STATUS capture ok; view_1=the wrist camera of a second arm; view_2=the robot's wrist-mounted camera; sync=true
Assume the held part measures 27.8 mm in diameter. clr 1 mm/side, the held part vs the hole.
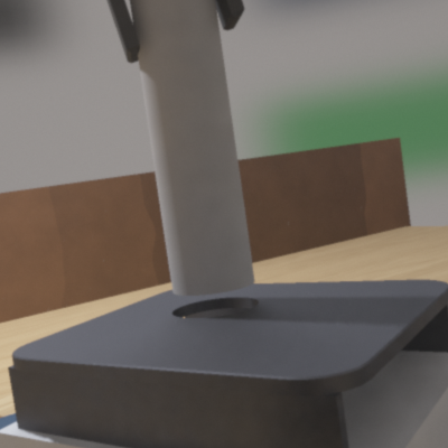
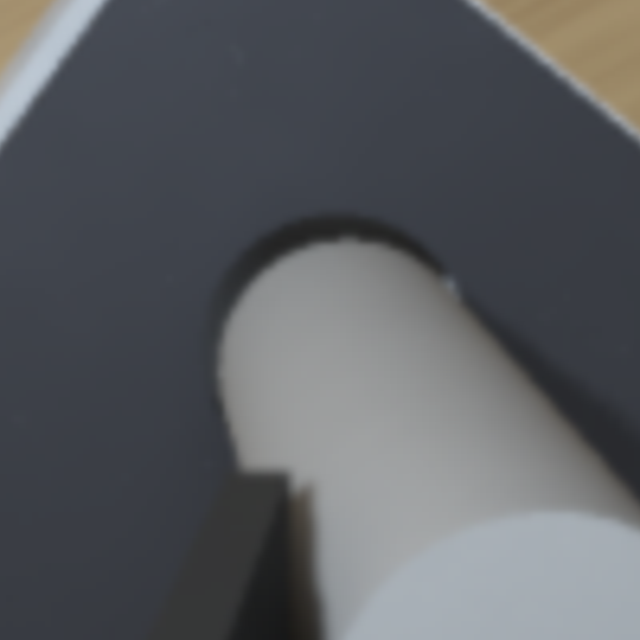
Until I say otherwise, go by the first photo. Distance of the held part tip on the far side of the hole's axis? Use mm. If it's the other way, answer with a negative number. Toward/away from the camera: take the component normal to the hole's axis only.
-0.8
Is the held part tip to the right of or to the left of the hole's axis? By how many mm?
0.5 mm right
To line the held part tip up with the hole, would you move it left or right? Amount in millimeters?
0.5 mm left
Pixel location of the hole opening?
x=215, y=307
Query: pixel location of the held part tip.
x=213, y=286
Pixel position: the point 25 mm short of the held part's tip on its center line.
x=203, y=213
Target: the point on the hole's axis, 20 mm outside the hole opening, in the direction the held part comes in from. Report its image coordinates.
x=206, y=249
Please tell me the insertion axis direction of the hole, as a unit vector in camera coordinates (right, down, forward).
[0.15, 0.99, 0.06]
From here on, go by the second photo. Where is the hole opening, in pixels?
x=337, y=348
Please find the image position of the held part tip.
x=348, y=369
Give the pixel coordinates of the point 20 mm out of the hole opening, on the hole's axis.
x=357, y=386
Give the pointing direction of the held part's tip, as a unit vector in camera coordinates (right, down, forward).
[-0.18, -0.29, 0.94]
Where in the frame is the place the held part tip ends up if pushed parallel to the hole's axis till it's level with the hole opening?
x=341, y=356
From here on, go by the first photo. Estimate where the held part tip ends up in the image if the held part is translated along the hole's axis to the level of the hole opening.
x=216, y=307
